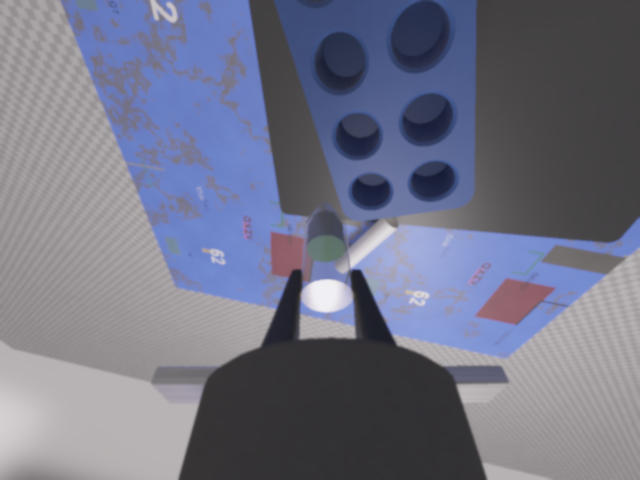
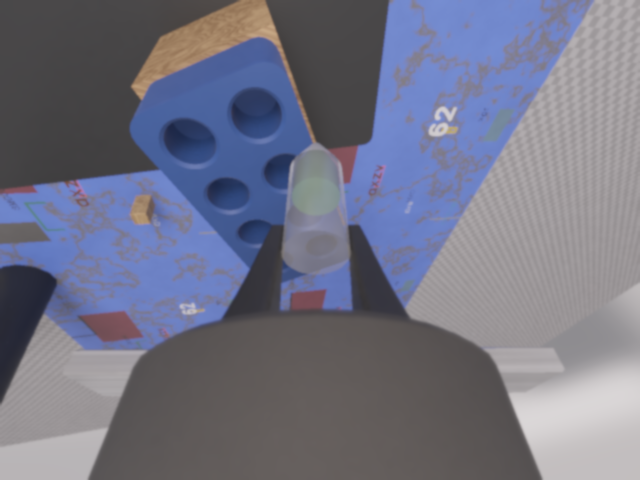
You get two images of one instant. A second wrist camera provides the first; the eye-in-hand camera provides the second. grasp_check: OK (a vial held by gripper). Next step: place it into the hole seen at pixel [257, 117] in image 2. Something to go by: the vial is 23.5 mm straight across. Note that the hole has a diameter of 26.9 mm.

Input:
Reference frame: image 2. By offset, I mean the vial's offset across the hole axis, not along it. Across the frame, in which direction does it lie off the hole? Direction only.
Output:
right
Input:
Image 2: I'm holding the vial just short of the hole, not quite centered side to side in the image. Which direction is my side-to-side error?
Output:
Rightward.
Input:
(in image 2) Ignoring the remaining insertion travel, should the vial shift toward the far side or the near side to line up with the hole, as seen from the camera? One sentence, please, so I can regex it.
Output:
It should shift toward the near side.
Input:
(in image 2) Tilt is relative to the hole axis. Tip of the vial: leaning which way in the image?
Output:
Right
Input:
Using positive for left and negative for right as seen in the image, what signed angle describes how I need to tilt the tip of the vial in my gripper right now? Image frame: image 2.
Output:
10°
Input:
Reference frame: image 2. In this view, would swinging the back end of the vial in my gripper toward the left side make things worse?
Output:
Yes
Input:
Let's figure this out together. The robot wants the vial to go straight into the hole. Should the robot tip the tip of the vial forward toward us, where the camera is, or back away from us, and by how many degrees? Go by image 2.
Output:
Forward toward us, 2 degrees.
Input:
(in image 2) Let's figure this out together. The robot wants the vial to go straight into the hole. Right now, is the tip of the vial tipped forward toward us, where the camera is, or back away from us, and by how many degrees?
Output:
Back away from us, 2 degrees.
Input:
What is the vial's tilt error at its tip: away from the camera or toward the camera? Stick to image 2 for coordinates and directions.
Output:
The tip is off by 2° away from the camera.
